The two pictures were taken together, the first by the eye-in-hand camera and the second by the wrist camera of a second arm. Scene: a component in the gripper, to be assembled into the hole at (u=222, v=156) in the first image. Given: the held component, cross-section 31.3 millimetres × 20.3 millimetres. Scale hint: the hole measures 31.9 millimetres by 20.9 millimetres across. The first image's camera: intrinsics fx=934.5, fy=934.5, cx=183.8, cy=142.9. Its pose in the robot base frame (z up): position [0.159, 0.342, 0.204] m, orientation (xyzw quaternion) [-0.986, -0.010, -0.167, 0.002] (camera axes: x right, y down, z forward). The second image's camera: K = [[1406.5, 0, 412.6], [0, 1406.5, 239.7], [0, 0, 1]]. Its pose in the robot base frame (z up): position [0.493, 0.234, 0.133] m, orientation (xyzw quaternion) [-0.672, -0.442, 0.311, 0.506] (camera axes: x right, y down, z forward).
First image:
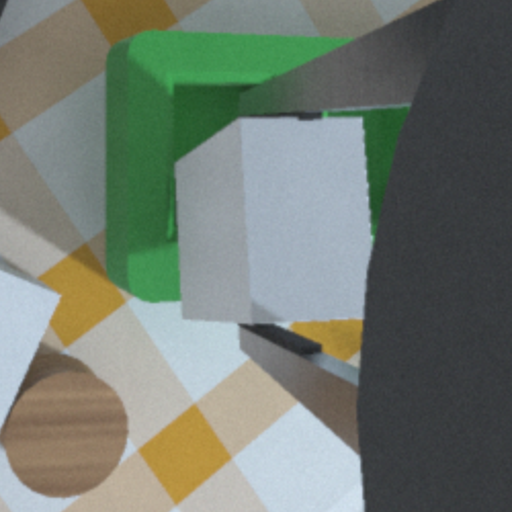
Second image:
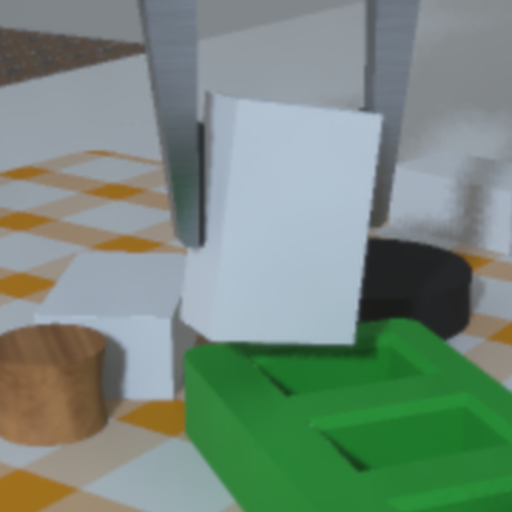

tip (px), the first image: (226, 238)
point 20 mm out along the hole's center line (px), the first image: (260, 157)
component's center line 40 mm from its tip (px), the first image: (291, 221)
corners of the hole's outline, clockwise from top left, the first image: (176, 80), (267, 82), (267, 229), (176, 232)
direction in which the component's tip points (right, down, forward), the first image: [-0.22, 0.17, 0.96]
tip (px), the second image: (266, 331)
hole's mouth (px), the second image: (342, 362)
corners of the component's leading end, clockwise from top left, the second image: (179, 318), (316, 323), (353, 345), (210, 341)
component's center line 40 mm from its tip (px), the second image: (288, 142)
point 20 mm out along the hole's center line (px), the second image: (344, 274)
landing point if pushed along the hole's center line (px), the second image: (266, 369)
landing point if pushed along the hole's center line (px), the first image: (211, 234)
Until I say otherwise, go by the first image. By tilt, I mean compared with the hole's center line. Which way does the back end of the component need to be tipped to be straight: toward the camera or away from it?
The back end needs to be tipped away from the camera.
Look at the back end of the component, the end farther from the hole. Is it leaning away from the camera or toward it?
Toward it
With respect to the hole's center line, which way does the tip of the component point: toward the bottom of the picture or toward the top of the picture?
down
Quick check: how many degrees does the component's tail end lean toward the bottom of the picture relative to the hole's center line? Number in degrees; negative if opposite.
-8
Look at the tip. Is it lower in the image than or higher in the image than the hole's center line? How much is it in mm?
lower, 17 mm
